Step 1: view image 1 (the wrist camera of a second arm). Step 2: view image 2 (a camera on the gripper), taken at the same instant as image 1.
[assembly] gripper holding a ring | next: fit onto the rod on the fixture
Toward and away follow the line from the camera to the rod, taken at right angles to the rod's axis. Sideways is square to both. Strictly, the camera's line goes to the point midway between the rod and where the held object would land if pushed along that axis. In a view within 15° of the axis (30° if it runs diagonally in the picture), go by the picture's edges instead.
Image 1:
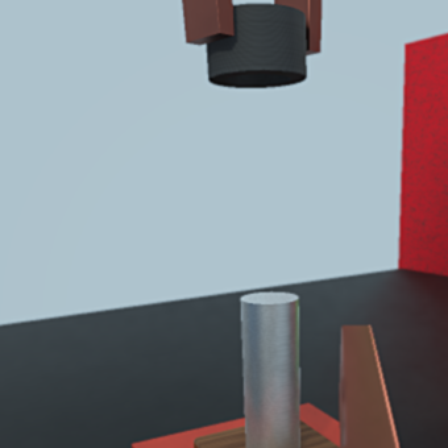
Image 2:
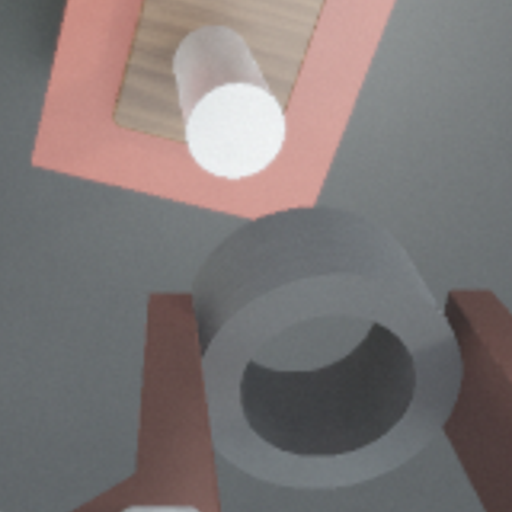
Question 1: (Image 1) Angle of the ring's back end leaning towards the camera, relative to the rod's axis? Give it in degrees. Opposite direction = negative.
-1.2
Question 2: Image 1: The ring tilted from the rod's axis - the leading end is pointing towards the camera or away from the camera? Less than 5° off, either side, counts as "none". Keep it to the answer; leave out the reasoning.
none
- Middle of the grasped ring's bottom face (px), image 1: [257, 80]
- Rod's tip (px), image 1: [269, 297]
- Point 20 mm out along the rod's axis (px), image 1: [268, 242]
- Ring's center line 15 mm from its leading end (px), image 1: [255, 31]
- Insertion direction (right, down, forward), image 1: [0.01, 0.97, 0.24]
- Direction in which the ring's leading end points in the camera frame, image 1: [0.03, 0.98, 0.22]
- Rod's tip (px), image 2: [235, 131]
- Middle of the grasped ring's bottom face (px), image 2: [300, 309]
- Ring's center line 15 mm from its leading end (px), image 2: [321, 371]
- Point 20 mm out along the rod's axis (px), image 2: [246, 164]
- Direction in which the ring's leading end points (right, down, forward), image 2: [0.01, -0.49, 0.87]
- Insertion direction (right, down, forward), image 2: [0.01, -0.47, 0.88]
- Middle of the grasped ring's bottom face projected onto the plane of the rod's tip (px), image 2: [241, 140]
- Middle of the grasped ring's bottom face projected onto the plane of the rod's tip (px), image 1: [263, 297]
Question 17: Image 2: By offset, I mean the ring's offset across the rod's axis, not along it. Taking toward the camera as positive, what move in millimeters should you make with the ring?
2.3 mm
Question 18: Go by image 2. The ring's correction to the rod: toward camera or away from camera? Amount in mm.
Toward camera, 2.3 mm.
